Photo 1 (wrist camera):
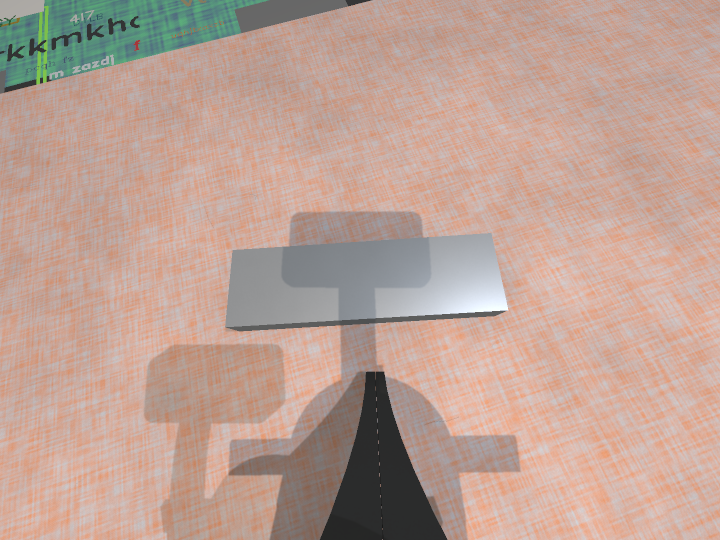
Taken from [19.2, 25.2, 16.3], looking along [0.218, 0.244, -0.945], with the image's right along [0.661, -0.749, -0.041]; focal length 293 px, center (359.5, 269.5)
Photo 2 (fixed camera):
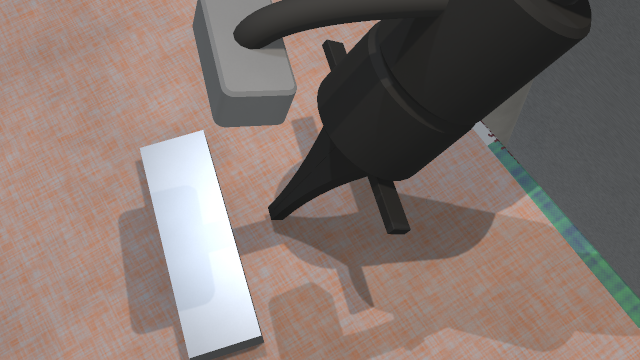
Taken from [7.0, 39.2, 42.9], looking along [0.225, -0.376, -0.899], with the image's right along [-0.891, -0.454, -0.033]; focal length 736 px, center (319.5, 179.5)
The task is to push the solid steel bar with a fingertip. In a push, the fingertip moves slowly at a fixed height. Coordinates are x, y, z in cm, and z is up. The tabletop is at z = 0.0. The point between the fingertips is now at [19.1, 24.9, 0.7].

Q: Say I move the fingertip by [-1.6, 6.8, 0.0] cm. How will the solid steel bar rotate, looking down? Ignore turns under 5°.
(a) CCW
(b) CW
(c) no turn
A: b

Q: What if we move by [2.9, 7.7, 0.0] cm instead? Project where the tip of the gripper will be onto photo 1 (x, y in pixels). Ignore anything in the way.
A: [307, 244]

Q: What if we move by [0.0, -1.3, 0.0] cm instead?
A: [394, 395]

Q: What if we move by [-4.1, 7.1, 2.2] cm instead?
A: [197, 340]

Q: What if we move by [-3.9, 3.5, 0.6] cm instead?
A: [267, 390]
